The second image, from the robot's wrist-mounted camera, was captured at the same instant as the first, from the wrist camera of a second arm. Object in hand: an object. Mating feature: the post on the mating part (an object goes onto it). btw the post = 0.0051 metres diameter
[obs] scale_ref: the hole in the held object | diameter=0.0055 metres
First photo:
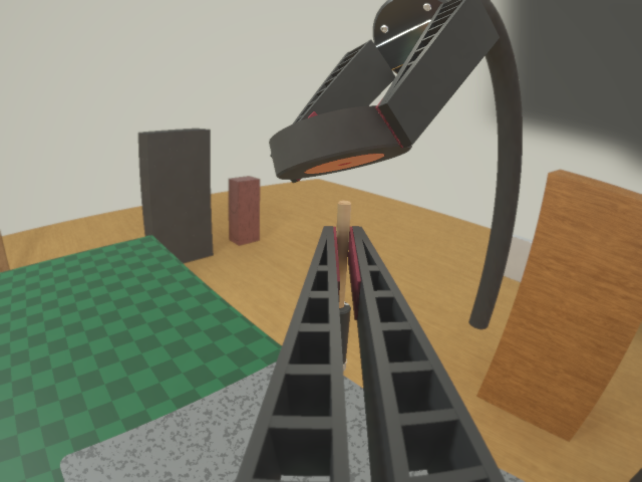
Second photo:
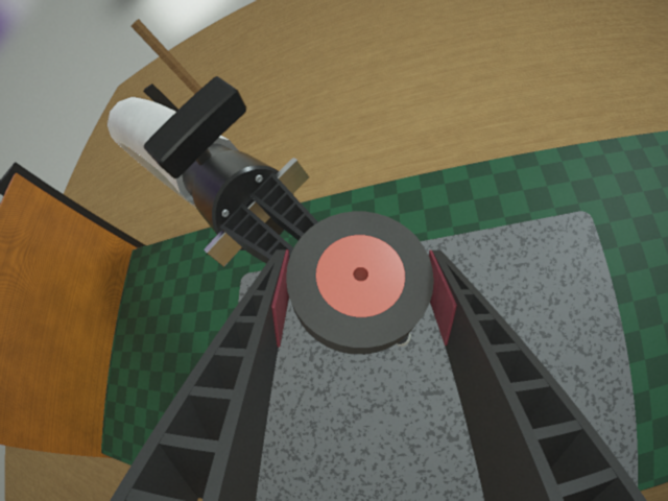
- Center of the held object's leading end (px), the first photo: (344, 164)
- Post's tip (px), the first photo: (344, 201)
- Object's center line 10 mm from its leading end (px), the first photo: (338, 138)
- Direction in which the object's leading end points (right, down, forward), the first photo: [0.22, 0.97, 0.09]
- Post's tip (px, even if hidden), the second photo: (363, 296)
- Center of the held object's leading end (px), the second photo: (358, 288)
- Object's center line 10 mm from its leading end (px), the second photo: (360, 278)
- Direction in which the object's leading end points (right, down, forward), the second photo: [0.01, 0.45, 0.89]
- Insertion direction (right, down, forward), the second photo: [0.37, 0.43, 0.82]
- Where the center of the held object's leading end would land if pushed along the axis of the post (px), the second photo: (369, 299)
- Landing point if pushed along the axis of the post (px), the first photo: (343, 199)
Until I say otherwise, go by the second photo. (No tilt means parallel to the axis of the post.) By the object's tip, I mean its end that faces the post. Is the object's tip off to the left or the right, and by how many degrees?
The left, 21°
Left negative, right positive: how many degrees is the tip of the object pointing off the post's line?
-21°
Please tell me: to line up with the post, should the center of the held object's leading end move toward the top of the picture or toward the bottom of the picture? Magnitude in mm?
Up, 2 mm
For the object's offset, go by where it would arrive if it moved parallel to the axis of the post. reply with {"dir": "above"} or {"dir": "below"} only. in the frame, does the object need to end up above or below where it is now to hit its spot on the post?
{"dir": "above"}
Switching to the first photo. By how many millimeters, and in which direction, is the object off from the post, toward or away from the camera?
3 mm away from the camera
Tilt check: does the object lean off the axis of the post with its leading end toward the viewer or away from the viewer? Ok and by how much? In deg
Toward, 15 degrees
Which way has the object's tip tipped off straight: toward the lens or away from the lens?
Toward the lens, by 15°.
